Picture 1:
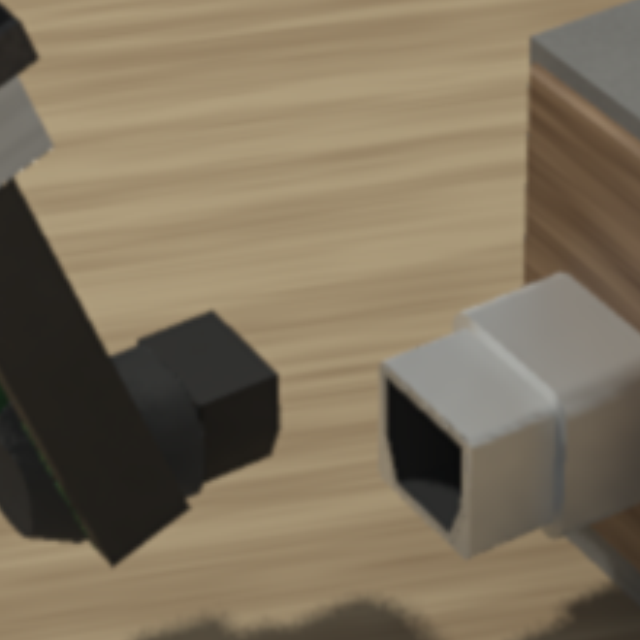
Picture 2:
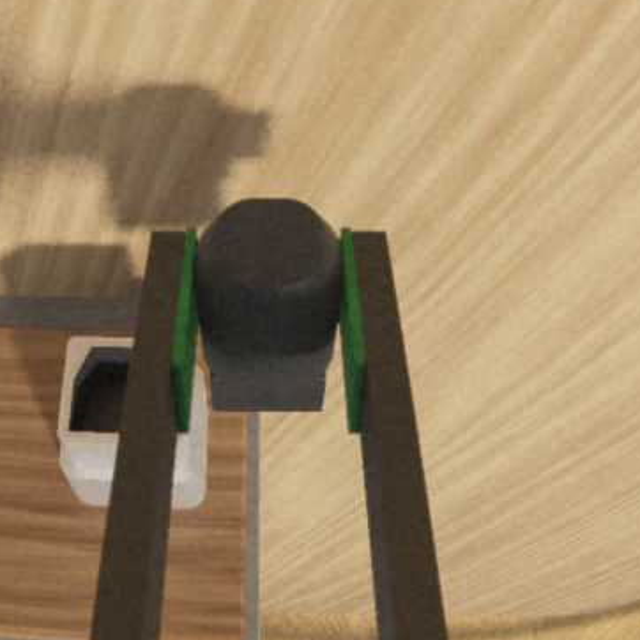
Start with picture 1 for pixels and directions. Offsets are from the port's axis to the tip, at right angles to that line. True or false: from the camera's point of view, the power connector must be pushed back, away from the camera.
False
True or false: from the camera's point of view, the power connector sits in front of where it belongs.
False
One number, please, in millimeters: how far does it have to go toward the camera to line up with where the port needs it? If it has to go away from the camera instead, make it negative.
+15.8 mm
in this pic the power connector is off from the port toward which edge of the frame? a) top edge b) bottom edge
a
